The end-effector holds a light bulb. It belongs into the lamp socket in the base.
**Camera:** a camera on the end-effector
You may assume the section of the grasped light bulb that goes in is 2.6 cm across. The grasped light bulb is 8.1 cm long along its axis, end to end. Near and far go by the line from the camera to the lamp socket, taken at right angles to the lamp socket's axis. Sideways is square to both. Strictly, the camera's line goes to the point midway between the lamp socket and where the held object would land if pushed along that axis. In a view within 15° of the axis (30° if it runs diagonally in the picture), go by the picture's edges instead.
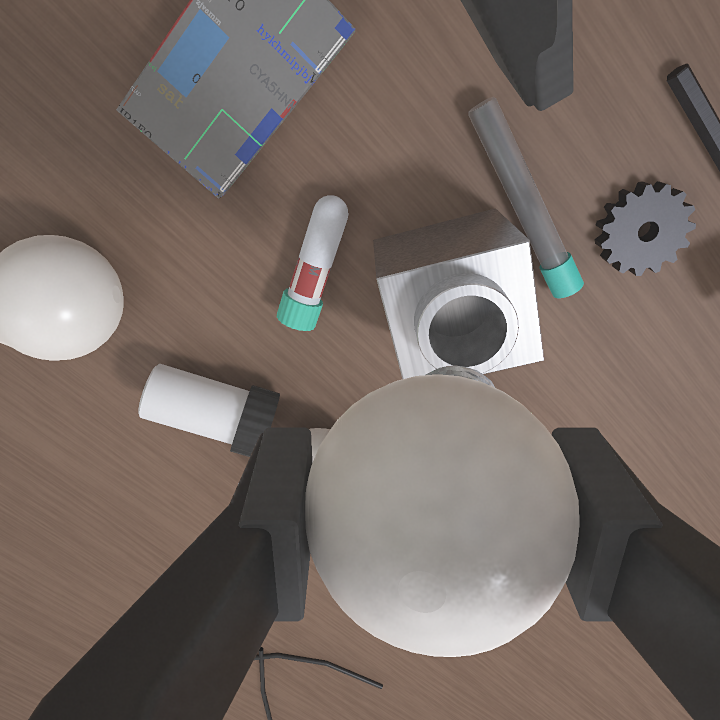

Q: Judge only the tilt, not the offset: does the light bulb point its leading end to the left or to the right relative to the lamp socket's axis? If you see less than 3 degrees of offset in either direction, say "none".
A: Right
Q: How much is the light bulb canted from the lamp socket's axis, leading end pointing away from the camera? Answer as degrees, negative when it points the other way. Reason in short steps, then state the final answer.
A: Leading end at [455, 407]
50 mm back along its center line: [440, 490]
If it were straight, that would be at [492, 535]
The difference has a component of 50.2 px nearer to the camera
At about 3.82 px/mm, that's 50.2 / 3.82 = 13.1 mm
Its back end leans asin(13.1 / 50) = 15° that way, so its leading end points further from the camera
=> 15
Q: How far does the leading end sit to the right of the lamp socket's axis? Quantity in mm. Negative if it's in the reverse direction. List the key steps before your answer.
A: Leading end at [455, 407], lamp socket at [467, 332]
Gap along the axis ≈ 37.2 mm
Pushed straight in, it lands at [438, 350]
Its miss has a component of 33.5 px to the left
Scale that way ≈ 2.97 px/mm
Offset = 33.5 / 2.97 = 11.3 mm
=> -11.3
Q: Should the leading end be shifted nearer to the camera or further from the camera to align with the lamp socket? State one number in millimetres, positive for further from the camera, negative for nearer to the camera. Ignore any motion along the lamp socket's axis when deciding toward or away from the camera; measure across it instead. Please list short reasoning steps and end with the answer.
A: Leading end at [455, 407], lamp socket at [467, 332]
Gap along the axis ≈ 37.2 mm
Pushed straight in, it lands at [438, 350]
Its miss has a component of 7.3 px further from the camera
Scale that way ≈ 2.62 px/mm
Offset = 7.3 / 2.62 = 2.8 mm
=> -2.8
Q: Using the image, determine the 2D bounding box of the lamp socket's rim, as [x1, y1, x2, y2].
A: [428, 295, 507, 366]
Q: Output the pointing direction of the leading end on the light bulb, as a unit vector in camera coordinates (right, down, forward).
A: [0.22, -0.25, 0.94]
